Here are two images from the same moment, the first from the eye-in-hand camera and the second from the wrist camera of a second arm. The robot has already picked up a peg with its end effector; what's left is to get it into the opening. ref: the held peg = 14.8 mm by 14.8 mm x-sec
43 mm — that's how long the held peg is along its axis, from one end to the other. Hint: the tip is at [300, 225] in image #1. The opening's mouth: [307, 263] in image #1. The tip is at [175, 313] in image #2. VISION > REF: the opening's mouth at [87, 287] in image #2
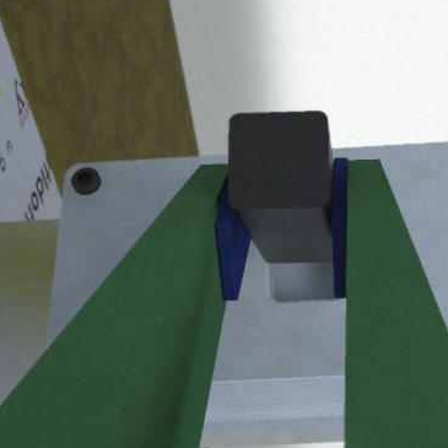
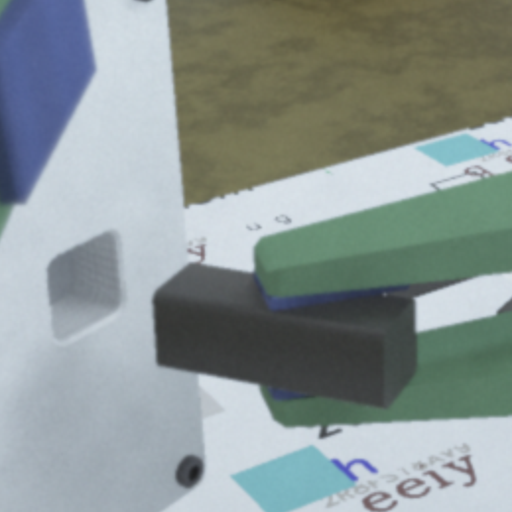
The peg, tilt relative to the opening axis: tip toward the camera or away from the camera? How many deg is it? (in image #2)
12° toward

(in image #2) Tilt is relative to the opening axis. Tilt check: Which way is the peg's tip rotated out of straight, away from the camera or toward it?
The tip is rotated 12° toward the camera.

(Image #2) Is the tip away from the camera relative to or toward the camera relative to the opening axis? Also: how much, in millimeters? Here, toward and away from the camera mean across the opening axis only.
1 mm away

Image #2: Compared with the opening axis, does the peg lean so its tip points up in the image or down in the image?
down

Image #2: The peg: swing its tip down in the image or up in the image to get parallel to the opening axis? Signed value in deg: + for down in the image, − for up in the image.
-9

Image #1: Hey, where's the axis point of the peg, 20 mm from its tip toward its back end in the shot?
[291, 199]

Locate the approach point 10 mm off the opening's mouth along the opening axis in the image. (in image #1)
[304, 242]

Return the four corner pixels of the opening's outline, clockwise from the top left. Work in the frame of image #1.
[268, 231], [344, 226], [348, 296], [269, 301]

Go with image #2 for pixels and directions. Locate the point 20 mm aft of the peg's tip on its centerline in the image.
[277, 331]

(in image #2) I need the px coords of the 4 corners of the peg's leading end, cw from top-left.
[151, 293], [193, 258], [197, 332], [156, 369]

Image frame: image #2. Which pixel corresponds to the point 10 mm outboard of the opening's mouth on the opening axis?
[126, 301]

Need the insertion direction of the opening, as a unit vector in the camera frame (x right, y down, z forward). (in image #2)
[-0.82, -0.19, 0.53]

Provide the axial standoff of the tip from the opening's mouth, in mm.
20

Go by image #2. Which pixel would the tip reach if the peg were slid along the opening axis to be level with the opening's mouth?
[94, 284]

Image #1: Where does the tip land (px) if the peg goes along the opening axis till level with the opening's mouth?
[307, 270]
